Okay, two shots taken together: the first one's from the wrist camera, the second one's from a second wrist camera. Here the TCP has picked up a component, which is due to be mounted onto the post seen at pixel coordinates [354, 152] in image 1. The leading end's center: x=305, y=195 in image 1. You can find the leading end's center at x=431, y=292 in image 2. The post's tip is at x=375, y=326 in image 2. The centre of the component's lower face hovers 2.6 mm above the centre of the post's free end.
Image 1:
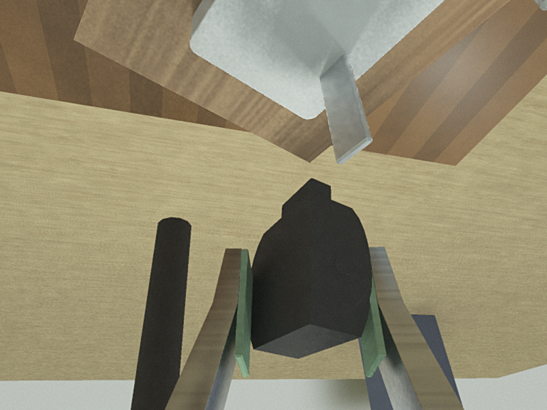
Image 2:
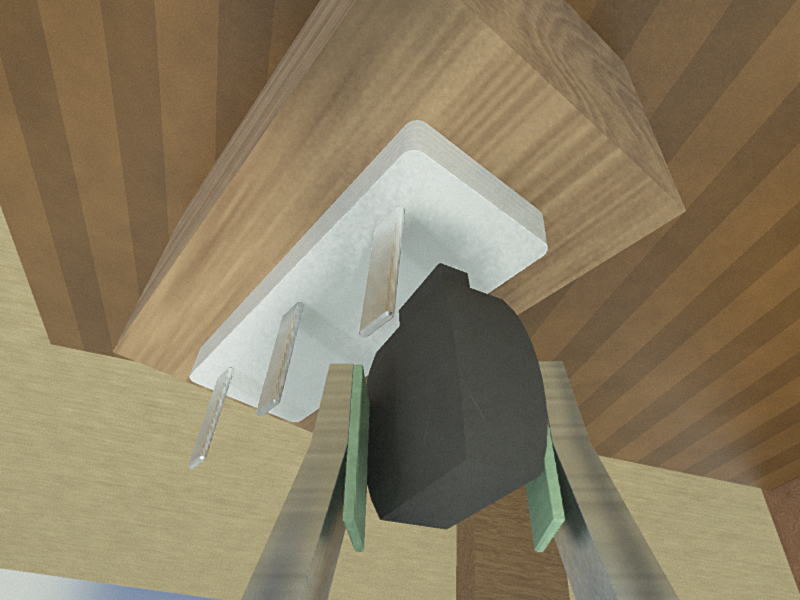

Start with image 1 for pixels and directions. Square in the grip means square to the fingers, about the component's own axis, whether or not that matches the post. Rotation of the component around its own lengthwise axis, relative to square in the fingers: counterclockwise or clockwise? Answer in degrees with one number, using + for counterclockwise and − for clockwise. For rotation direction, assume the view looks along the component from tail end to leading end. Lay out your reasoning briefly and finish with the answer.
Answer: Across its leading end, its midline runs from x=295, y=191 to x=315, y=199
Square in the fingers, that would run from x=293, y=195 to x=317, y=196
So it's rolled about 31° clockwise
Final answer: -31
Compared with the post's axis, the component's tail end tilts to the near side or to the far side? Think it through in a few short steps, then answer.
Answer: If it were straight, the component would be seen about 54° from end-on
It's seen about 53° from end-on
Its tail end leans 54 - 53 = 1° to the near side, so its leading end points to the far side
Final answer: near side
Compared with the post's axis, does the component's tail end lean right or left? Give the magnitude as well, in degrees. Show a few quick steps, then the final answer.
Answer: Leading end at x=305, y=195
50 mm back along its center line: x=303, y=340
If it were straight, that would be at x=324, y=340
The difference has a component of 20.3 px left
At about 3.6 px/mm, that's 20.3 / 3.6 = 5.6 mm
Its tail end leans asin(5.6 / 50) = 6° that way, so its leading end points right
Final answer: 6 degrees left
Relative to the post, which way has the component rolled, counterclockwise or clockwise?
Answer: counterclockwise
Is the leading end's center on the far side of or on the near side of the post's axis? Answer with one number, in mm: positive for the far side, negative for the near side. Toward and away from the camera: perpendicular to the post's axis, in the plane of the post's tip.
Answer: 14.5
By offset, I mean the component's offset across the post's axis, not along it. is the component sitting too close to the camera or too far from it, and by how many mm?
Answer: too far from the camera, 14.5 mm
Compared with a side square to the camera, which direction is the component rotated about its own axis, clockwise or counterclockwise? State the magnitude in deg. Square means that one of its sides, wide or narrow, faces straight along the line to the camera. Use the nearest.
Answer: 33 degrees clockwise
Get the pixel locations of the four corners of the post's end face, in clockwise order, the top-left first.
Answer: x=338, y=163, x=368, y=140, x=371, y=142, x=341, y=164
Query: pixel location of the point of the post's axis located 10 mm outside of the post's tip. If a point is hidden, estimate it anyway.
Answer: x=360, y=177
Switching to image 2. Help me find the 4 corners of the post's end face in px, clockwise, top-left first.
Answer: x=360, y=335, x=387, y=314, x=392, y=317, x=364, y=338
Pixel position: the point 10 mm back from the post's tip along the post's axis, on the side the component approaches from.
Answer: x=372, y=356
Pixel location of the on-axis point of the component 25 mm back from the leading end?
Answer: x=441, y=379
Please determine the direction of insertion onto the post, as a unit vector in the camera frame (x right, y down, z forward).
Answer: [0.07, -0.75, 0.65]
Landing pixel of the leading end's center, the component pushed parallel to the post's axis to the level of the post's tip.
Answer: x=432, y=284
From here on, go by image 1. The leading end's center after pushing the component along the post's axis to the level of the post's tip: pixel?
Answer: x=304, y=190
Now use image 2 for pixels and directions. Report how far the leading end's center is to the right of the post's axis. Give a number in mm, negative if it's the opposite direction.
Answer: 13.7
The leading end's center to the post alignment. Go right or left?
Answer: left
